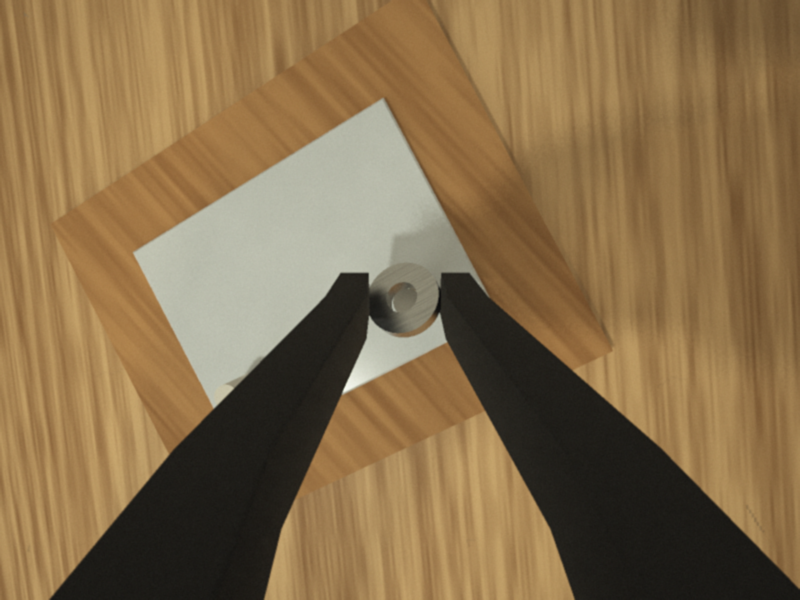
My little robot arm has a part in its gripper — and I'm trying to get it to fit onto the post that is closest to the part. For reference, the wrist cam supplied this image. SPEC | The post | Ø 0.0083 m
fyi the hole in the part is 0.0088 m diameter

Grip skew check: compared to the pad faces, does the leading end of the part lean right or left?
right
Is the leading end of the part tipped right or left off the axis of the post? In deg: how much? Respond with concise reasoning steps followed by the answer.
Leading end at (406, 302)
10 mm back along its center line: (395, 289)
If it were straight, that would be at (401, 305)
The difference has a component of 6.9 px left
At about 3.78 px/mm, that's 6.9 / 3.78 = 1.8 mm
Its rear end leans asin(1.8 / 10) = 10° that way, so its leading end points right
Answer: 10° right
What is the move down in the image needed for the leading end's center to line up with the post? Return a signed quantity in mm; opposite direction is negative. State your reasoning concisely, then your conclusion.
Leading end at (406, 302), post at (407, 302)
Gap along the axis ≈ 6.0 mm
Pushed straight on, it lands at (409, 301)
Its miss has a component of 0.9 px up in the image
Scale that way ≈ 3.4 px/mm
Offset = 0.9 / 3.4 = 0.3 mm
Answer: 0.3
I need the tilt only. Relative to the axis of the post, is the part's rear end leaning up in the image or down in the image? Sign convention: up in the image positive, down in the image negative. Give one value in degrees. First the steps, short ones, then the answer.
Leading end at (406, 302)
10 mm back along its center line: (395, 289)
If it were straight, that would be at (401, 305)
The difference has a component of 15.1 px up in the image
At about 3.81 px/mm, that's 15.1 / 3.81 = 4.0 mm
Its rear end leans asin(4.0 / 10) = 24° that way, so its leading end points down in the image
Answer: 24
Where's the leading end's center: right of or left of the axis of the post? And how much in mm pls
0.7 mm right
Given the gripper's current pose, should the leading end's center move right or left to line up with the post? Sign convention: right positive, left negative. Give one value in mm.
-0.7
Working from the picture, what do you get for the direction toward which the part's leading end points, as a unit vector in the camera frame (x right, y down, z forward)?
[0.32, 0.34, 0.88]
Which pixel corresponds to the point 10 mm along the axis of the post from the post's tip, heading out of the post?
(402, 304)
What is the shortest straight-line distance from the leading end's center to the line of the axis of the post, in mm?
0.7
